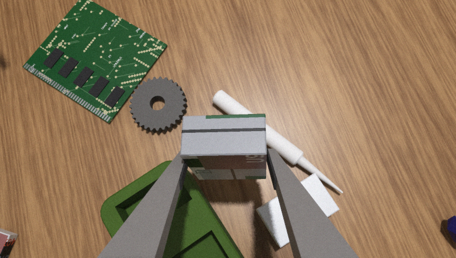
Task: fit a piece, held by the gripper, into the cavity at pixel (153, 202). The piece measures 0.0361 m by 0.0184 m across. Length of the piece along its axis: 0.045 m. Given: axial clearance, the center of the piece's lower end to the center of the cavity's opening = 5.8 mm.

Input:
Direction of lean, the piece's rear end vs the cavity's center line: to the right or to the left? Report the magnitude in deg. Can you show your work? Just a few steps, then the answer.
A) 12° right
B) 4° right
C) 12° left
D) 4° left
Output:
Leading end at [232, 163]
30 mm back along its center line: [226, 145]
If it were straight, that would be at [231, 153]
The difference has a component of 4.7 px to the left
At about 2.16 px/mm, that's 4.7 / 2.16 = 2.2 mm
Its rear end leans asin(2.2 / 30) = 4° that way, so its leading end points to the right
Answer: D
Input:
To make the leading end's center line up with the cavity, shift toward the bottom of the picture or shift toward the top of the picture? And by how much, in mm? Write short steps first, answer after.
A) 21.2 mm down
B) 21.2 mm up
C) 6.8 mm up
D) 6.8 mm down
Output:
Leading end at [232, 163], cavity at [153, 202]
Gap along the axis ≈ 5.8 mm
Pushed straight in, it lands at [232, 164]
Its miss has a component of 38.1 px toward the top of the picture
Scale that way ≈ 1.8 px/mm
Offset = 38.1 / 1.8 = 21.2 mm
Answer: A
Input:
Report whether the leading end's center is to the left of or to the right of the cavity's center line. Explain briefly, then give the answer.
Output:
Leading end at [232, 163], cavity at [153, 202]
Gap along the axis ≈ 5.8 mm
Pushed straight in, it lands at [232, 164]
Its miss has a component of 78.0 px to the right
Scale that way ≈ 1.78 px/mm
Offset = 78.0 / 1.78 = 43.8 mm
Answer: Right
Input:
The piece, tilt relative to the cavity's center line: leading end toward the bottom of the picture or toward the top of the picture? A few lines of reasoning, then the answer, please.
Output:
Leading end at [232, 163]
30 mm back along its center line: [226, 145]
If it were straight, that would be at [231, 153]
The difference has a component of 8.1 px toward the top of the picture
At about 2.13 px/mm, that's 8.1 / 2.13 = 3.8 mm
Its rear end leans asin(3.8 / 30) = 7° that way, so its leading end points toward the bottom of the picture
Answer: Down
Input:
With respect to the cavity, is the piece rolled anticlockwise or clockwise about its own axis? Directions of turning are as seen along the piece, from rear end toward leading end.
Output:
Clockwise
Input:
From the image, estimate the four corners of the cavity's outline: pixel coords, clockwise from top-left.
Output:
[114, 206], [173, 168], [192, 199], [132, 239]
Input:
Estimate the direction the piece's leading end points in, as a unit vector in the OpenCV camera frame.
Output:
[0.10, 0.37, 0.92]
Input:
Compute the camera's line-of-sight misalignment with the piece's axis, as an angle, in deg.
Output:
17°
